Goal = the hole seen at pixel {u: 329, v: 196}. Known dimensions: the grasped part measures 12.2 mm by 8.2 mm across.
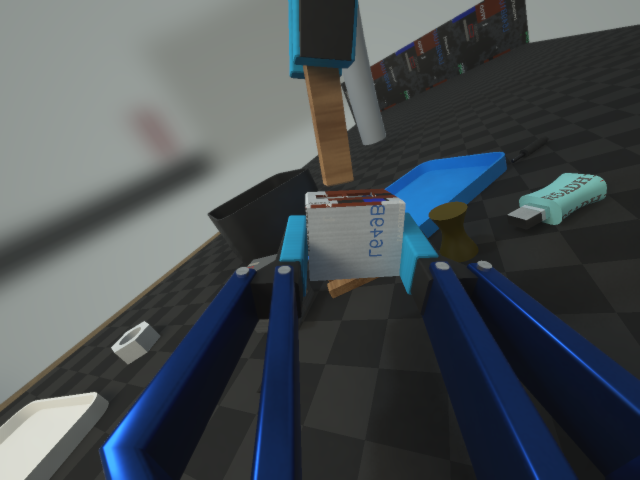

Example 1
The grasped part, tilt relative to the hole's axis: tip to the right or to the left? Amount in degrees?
right, 8°

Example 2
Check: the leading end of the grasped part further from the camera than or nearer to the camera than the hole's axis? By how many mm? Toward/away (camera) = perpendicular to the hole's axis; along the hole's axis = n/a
Unclear from this view: probably between 12.0 mm nearer and 2.0 mm nearer. A closer look or another angle would help.

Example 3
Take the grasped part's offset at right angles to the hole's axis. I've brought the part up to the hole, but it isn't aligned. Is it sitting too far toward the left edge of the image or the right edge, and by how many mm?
The right edge, 4.2 mm

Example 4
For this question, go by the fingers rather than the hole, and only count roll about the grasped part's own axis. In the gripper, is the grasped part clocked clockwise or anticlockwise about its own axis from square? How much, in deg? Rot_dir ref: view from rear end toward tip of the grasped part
0°

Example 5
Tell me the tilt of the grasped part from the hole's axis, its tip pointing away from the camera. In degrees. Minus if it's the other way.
-2

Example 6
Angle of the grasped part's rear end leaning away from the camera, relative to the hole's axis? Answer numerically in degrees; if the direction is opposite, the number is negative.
+2

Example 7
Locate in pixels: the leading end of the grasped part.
(338, 183)

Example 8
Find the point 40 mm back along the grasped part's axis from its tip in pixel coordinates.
(322, 84)

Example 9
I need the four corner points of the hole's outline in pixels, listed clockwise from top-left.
(315, 195), (342, 193), (344, 197), (316, 199)

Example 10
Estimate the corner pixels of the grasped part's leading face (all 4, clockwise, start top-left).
(325, 185), (347, 180), (352, 181), (328, 186)

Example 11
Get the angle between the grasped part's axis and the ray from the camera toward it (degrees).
83°

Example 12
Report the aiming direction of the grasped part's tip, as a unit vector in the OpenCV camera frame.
[0.18, 0.93, 0.32]

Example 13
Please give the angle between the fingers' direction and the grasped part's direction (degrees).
11°

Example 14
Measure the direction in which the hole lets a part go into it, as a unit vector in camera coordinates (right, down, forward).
[0.04, 0.93, 0.37]

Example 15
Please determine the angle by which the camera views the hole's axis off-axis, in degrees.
78°

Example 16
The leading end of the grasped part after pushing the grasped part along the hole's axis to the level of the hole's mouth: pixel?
(338, 198)

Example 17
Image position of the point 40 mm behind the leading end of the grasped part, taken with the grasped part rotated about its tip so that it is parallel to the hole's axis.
(337, 81)

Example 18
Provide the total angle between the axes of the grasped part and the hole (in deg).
9°
